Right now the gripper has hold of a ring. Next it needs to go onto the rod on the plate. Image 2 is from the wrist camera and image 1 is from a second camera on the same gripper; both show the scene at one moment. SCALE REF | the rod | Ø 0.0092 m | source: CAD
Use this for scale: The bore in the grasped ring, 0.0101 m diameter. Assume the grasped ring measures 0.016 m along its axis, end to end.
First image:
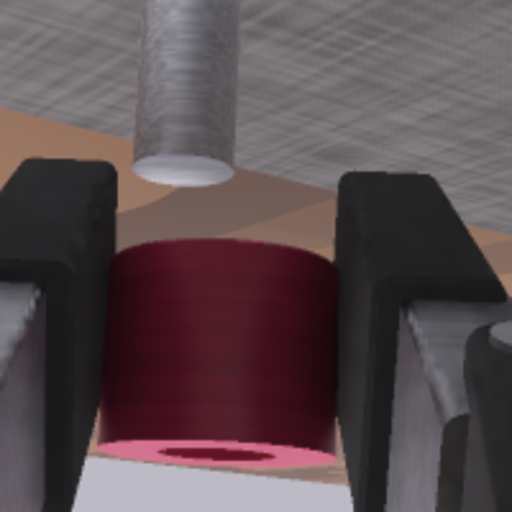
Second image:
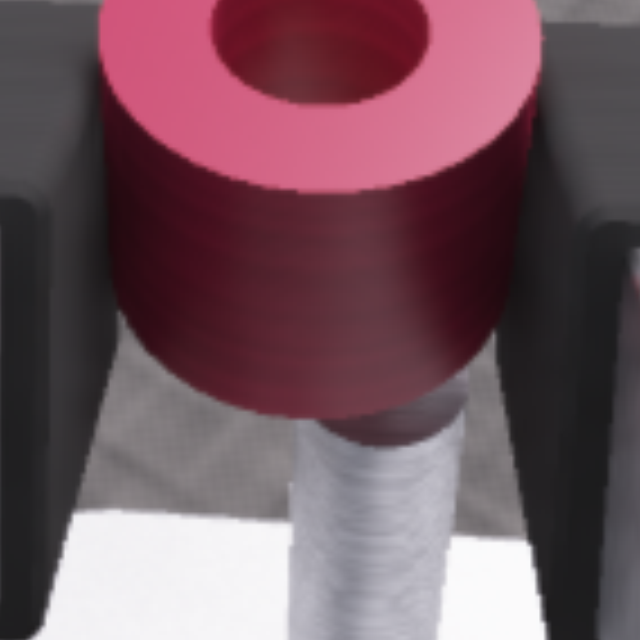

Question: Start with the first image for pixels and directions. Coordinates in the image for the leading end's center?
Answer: x=224, y=266
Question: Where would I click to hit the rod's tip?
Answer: x=182, y=170
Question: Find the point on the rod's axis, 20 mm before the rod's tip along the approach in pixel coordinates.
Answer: x=171, y=393
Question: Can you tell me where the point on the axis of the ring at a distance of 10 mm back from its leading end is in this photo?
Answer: x=219, y=379
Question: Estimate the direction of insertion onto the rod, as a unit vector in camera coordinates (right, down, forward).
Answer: [0.04, -0.95, 0.30]
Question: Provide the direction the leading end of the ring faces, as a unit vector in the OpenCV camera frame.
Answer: [0.04, -0.95, 0.30]
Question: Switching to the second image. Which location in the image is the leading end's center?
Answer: x=310, y=261
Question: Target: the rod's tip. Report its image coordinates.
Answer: x=382, y=376
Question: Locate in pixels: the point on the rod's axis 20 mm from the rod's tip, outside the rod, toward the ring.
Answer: x=403, y=113
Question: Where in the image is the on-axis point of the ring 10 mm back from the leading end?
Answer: x=316, y=123
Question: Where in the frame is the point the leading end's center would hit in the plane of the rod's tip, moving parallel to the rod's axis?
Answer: x=306, y=366
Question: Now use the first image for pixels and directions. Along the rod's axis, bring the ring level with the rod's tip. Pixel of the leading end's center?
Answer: x=228, y=174
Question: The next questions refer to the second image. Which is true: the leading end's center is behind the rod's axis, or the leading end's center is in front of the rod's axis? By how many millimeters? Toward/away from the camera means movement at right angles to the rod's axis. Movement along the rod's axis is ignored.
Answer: 0.3 mm behind
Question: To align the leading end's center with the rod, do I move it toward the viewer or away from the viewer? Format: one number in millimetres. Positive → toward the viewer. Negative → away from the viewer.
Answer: 0.3
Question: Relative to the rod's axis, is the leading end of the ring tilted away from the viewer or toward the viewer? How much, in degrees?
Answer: 0°
